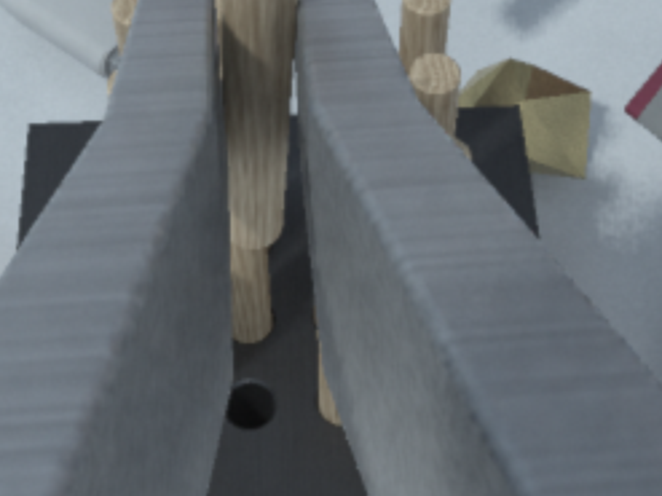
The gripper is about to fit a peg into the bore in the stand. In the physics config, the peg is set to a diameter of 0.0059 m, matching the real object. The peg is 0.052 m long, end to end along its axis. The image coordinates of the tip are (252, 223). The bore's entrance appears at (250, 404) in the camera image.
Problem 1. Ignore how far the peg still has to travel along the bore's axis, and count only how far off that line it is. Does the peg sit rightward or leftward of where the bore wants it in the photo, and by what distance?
Rightward, 2 mm

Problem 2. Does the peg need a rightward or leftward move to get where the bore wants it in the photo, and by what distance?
Leftward, 2 mm

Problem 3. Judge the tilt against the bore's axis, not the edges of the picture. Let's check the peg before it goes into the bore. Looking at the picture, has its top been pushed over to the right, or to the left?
Right

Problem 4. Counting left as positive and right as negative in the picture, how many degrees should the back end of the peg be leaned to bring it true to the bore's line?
2.6°

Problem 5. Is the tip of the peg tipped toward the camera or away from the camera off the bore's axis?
away

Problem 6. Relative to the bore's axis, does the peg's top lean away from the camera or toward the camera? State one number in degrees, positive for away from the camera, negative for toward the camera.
-6.3
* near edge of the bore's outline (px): (252, 427)
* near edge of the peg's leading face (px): (255, 250)
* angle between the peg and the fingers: 55.9 degrees
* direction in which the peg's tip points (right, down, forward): [-0.04, 0.52, 0.85]
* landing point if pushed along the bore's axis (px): (267, 410)
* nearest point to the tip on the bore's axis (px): (230, 216)
